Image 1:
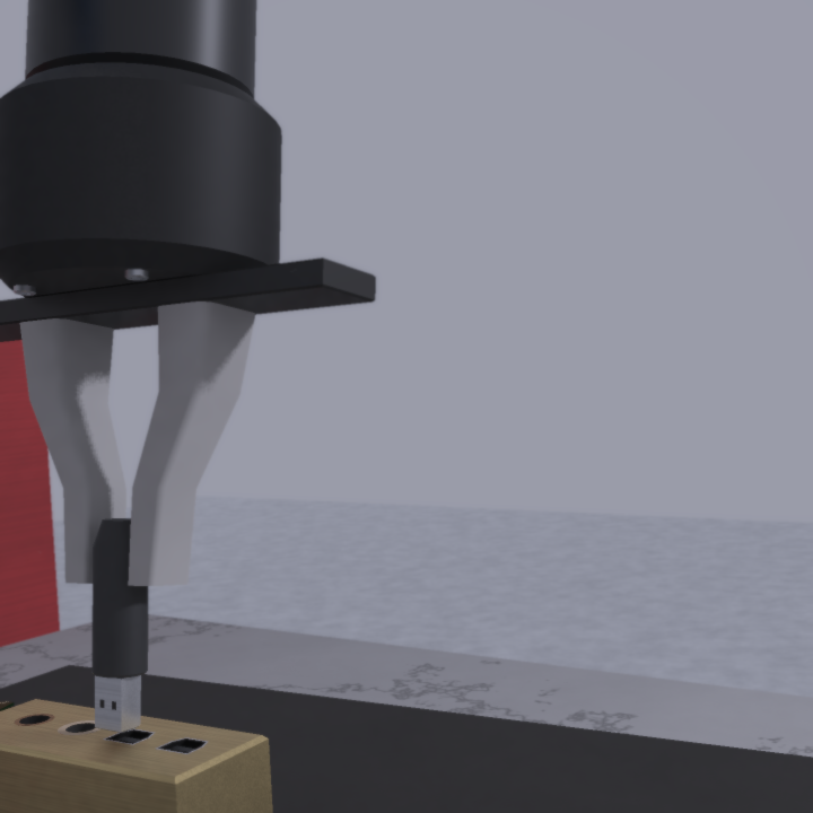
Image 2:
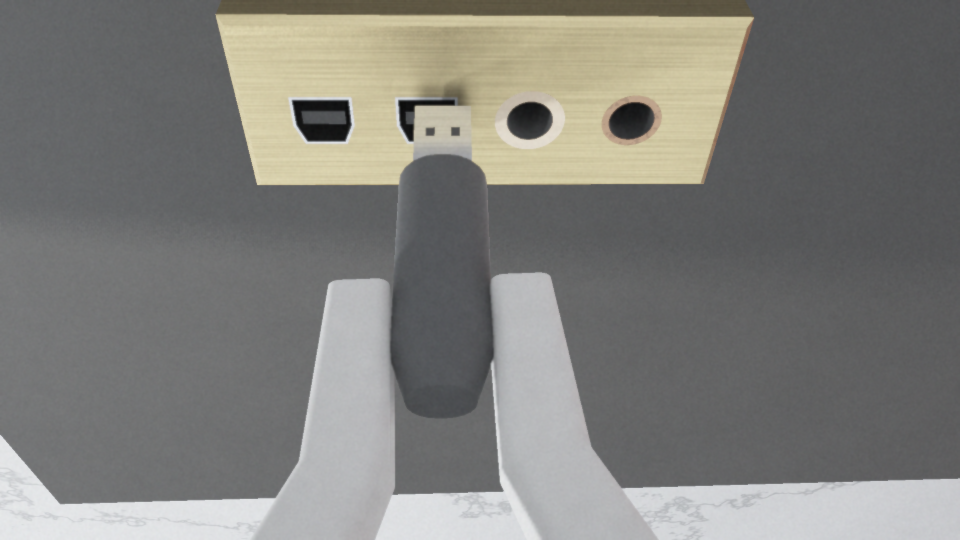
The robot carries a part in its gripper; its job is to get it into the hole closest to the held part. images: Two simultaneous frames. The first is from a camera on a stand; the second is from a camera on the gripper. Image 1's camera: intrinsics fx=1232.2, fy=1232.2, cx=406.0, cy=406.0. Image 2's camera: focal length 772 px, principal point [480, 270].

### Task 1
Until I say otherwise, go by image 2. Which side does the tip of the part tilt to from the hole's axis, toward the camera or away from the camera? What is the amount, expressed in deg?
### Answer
Toward, 5 degrees

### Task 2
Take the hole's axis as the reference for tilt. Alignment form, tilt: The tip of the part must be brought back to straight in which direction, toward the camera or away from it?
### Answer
The tip must be brought back 5° away from the camera.

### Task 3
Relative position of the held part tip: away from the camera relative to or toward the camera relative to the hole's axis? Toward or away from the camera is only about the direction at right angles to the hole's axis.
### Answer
Toward

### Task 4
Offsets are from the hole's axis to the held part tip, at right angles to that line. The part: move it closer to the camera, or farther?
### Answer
Farther

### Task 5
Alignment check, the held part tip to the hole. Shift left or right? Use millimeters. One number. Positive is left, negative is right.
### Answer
2

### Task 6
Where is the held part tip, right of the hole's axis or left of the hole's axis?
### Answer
Right
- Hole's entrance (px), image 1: [131, 736]
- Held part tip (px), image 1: [119, 727]
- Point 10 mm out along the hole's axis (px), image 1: [128, 692]
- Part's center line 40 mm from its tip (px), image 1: [120, 547]
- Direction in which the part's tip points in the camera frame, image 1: [0.00, 1.00, -0.02]
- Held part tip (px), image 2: [443, 124]
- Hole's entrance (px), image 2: [427, 120]
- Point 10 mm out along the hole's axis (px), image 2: [425, 162]
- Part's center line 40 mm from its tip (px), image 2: [441, 354]
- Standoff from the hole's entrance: 2 mm
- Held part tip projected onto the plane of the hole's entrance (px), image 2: [443, 116]
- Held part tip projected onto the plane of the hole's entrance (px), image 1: [120, 736]

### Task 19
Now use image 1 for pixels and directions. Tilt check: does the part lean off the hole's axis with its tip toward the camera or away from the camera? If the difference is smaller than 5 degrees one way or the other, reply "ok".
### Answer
ok

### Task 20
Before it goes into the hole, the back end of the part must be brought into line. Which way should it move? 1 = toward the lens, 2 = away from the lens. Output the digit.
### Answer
1
